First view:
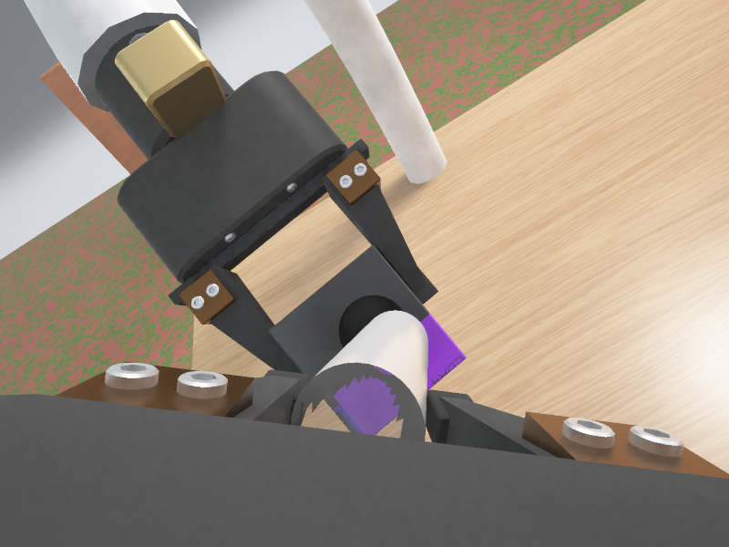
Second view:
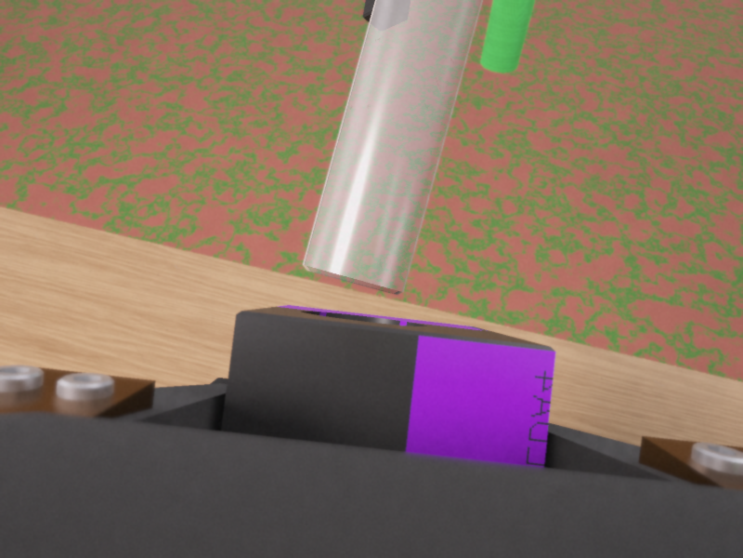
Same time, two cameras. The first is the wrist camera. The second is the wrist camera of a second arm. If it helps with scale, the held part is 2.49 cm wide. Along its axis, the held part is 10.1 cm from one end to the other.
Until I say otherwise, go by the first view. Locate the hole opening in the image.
(373, 330)

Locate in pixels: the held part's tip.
(395, 342)

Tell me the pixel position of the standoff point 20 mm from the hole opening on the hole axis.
(374, 333)

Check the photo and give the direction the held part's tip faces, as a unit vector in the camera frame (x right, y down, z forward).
[0.13, -0.02, 0.99]

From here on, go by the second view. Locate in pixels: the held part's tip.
(352, 282)

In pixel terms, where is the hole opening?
(363, 318)

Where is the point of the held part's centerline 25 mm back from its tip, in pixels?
(379, 181)

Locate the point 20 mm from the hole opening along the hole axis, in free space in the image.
(374, 229)

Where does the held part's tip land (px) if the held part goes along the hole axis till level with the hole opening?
(348, 315)

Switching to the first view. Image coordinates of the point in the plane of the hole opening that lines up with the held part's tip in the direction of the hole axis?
(394, 341)

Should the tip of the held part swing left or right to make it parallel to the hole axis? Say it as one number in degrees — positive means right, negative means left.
-8

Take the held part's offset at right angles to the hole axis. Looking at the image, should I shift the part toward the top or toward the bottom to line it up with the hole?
Shift it toward the top of the image.

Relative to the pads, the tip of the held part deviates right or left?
Right

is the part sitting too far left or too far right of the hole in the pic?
too far right

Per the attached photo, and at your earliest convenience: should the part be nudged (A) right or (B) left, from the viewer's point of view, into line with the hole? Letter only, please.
B

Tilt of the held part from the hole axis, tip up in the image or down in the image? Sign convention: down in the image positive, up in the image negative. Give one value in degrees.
-4

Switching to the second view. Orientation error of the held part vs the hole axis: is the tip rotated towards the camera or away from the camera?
Away
